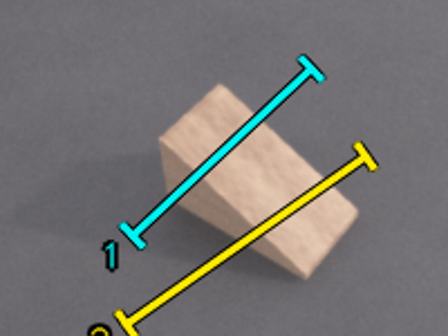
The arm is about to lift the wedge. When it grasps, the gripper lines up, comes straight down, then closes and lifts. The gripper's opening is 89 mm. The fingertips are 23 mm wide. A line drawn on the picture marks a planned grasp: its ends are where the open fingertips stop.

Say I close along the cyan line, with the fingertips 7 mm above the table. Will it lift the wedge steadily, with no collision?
Yes.
